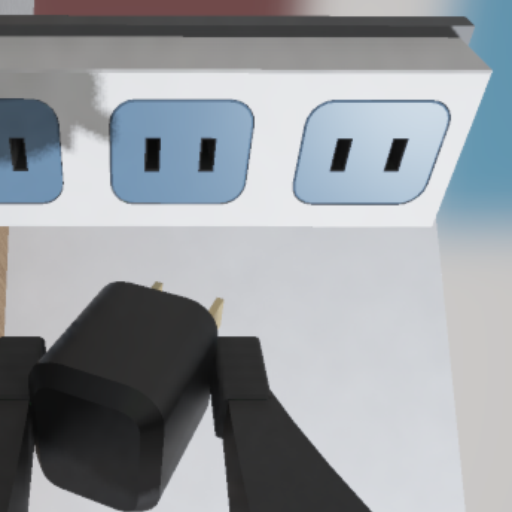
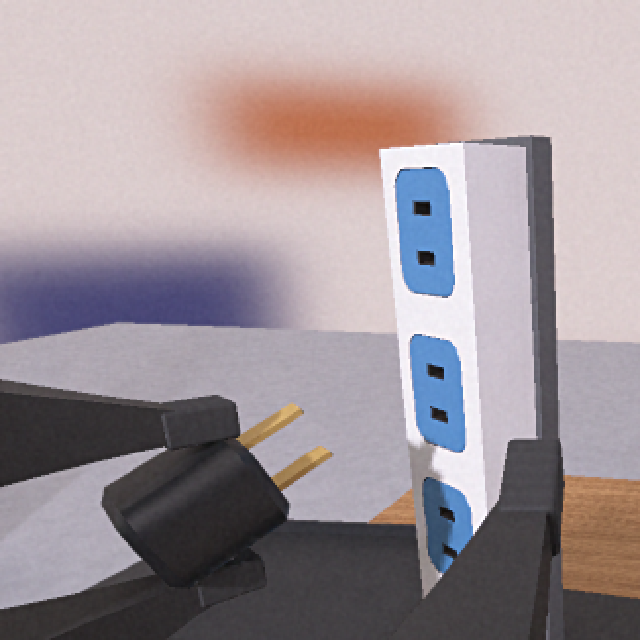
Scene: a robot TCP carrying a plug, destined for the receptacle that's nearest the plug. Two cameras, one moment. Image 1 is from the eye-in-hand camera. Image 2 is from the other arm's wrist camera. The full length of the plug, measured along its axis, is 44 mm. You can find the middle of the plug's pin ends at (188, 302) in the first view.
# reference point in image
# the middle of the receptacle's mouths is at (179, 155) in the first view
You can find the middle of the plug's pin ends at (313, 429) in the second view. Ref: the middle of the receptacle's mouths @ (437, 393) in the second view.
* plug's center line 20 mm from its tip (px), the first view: (149, 360)
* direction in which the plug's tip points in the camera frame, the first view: [0.41, -0.58, 0.70]
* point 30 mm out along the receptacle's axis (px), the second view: (337, 413)
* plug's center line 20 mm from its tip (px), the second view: (237, 478)
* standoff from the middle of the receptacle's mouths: 41.0 mm
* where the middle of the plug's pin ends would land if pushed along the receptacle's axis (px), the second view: (457, 399)
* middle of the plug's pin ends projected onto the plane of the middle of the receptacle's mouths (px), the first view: (177, 193)
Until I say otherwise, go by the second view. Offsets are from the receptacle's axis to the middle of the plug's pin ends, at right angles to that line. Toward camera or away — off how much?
9.6 mm toward the camera.
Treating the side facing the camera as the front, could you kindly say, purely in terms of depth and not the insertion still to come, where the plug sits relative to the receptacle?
In front of it
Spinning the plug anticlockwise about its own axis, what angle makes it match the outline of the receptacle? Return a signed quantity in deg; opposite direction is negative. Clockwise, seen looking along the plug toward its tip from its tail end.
0
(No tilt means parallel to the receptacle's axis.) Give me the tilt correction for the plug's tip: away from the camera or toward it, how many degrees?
Away from the camera, 12°
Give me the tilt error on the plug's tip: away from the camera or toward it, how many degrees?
Toward the camera, 12°
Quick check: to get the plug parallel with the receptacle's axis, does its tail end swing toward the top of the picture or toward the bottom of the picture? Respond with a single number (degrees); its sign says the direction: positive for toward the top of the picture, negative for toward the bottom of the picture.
22
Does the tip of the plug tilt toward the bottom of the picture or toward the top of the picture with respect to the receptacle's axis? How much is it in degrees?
22 degrees up
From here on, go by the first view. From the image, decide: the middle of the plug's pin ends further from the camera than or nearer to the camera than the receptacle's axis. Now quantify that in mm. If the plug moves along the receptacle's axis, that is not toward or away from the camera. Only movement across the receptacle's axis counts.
9.9 mm further
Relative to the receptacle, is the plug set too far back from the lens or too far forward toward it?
Too far back from the lens, 9.9 mm.
